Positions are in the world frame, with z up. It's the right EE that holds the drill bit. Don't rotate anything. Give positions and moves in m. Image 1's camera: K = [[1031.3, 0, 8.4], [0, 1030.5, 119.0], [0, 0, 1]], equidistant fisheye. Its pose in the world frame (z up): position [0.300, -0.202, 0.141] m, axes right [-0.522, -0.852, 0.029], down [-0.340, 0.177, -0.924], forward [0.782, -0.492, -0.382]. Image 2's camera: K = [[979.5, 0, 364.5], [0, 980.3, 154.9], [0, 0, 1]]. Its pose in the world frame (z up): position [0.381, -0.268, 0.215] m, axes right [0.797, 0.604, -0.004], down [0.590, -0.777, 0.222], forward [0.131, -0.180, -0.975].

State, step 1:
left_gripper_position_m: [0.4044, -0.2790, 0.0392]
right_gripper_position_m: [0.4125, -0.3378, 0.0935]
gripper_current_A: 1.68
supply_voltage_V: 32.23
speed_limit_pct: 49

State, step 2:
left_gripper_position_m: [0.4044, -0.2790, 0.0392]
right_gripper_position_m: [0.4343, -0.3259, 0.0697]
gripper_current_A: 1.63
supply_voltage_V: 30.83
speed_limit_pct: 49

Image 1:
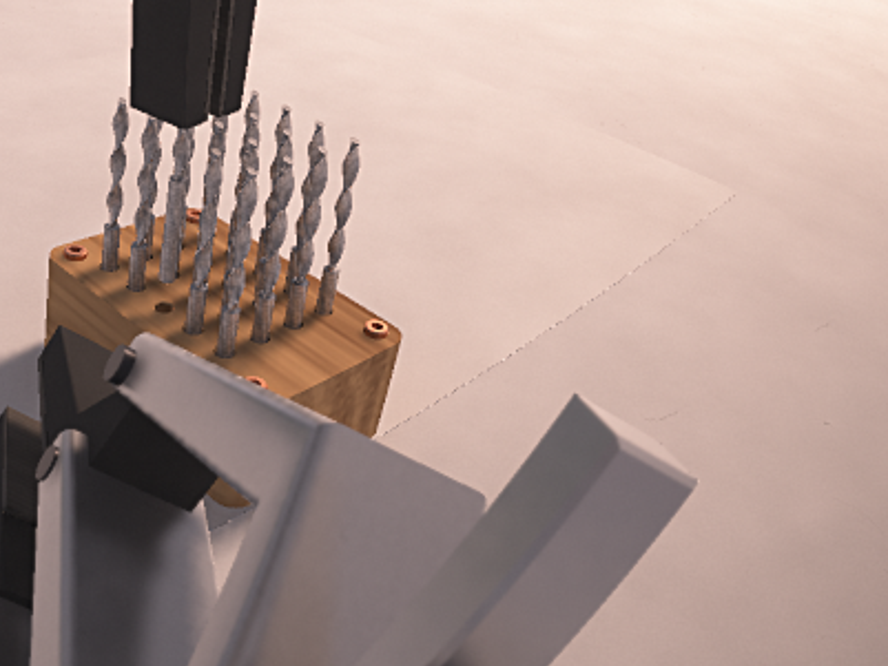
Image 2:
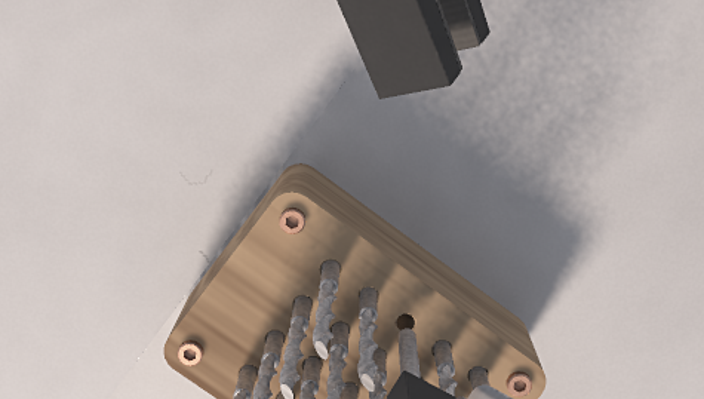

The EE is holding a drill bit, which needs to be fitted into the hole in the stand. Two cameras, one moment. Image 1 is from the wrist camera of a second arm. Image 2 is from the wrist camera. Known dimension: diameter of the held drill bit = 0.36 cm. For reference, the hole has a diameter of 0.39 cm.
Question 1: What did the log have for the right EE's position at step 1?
[0.4125, -0.3378, 0.0935]
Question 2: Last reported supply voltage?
30.83 V
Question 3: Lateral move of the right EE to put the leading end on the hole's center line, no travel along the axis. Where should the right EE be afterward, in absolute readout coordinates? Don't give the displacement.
[0.4343, -0.3259, 0.0697]
